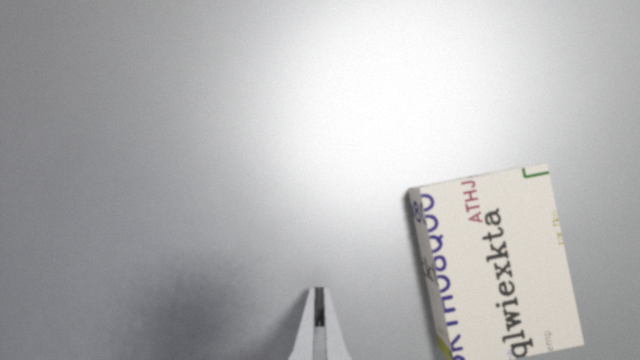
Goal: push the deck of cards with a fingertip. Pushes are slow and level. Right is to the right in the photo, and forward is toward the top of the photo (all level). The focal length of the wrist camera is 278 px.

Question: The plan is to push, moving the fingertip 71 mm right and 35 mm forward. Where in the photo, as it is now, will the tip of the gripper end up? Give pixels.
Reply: (452, 230)

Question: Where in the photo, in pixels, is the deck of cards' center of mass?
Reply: (490, 261)

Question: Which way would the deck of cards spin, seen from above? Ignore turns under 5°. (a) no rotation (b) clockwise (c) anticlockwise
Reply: b
